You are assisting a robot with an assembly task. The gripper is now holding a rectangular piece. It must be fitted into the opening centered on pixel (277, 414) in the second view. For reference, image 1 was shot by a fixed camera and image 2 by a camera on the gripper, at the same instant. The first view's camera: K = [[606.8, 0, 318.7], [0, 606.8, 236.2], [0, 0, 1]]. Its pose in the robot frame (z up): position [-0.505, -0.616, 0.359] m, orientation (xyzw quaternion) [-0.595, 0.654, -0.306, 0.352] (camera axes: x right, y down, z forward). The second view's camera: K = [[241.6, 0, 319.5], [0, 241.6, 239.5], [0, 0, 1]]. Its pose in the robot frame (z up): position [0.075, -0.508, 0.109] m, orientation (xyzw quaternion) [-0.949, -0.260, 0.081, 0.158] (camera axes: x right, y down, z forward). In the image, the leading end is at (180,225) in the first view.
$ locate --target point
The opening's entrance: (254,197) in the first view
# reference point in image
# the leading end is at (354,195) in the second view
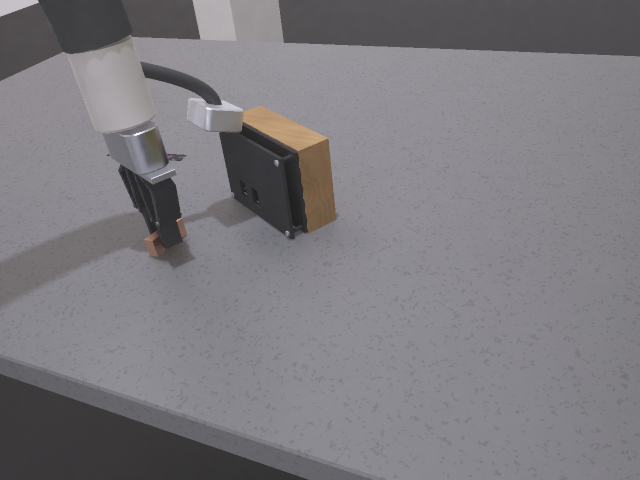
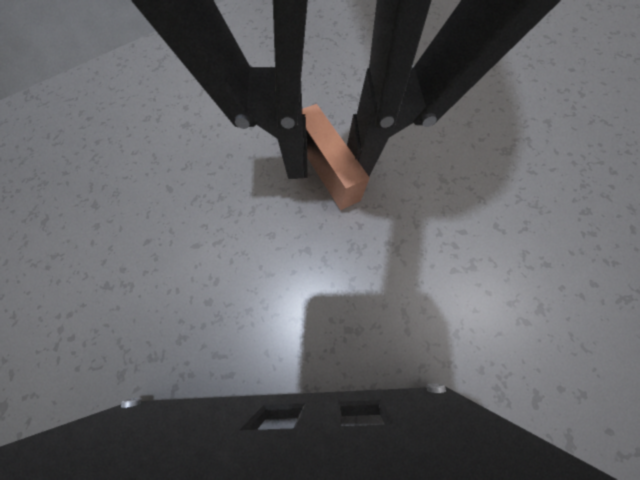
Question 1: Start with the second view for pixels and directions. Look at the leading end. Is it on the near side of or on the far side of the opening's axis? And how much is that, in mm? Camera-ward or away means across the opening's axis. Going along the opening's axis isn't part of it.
Far side, 12.8 mm
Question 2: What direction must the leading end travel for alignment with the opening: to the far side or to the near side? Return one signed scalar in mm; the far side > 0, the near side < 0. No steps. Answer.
-12.8
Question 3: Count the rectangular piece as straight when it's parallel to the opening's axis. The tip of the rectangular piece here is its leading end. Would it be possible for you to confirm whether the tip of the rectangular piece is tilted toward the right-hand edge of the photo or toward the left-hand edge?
It is tilted toward the right-hand edge.
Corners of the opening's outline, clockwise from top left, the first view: (250,187), (256,191), (259,206), (253,202)
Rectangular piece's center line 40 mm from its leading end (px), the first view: (156,244)
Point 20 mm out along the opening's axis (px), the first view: (239,204)
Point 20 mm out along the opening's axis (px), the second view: (277,340)
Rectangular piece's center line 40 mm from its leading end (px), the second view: (313,134)
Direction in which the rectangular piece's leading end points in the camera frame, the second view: [0.47, 0.83, -0.30]
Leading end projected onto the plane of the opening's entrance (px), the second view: (378,396)
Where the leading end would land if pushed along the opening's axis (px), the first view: (242,197)
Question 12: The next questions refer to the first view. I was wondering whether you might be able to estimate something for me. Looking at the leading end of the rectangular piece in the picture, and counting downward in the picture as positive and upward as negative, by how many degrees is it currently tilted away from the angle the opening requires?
-11.4°
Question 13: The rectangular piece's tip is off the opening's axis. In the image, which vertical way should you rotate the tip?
Down
